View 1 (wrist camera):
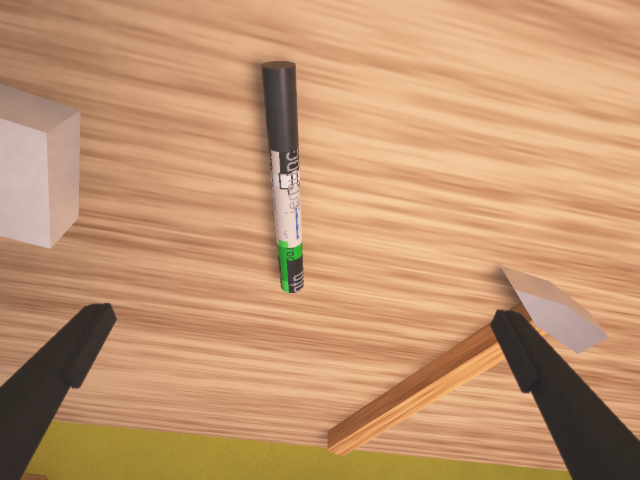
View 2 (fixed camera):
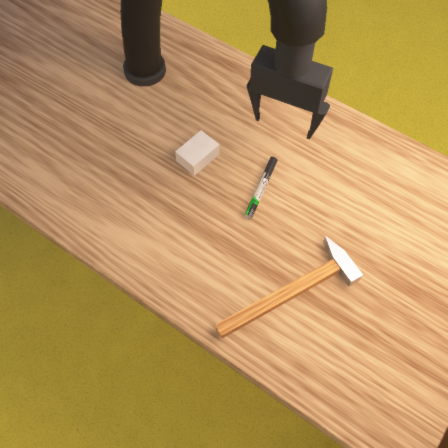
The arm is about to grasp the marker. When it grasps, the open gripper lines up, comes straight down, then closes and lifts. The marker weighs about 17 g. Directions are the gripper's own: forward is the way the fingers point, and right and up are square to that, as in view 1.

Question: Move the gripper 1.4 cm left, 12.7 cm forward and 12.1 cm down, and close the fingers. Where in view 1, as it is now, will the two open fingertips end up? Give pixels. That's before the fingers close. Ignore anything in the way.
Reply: [221, 295] and [350, 297]

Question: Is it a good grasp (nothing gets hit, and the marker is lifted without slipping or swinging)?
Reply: No
